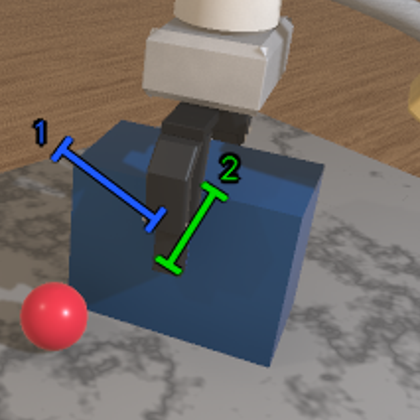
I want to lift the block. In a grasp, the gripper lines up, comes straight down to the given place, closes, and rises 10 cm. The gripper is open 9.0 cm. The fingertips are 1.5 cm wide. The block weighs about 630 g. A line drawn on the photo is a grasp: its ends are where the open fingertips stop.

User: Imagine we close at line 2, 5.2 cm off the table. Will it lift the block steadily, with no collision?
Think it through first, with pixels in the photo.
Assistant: Open fingertips: (168, 265) and (214, 191)
Way in: clear.
The fingers overlap it by 3.9 cm from their tips.
Width at the pads: 6.4 cm
Once gripped, the pads press on it head-on.
Weight: about 630 g
Center of mass: (191, 236), 0.1 cm horizontally from the middle of where it's gripped
The pads can hold that.
Answer: Yes
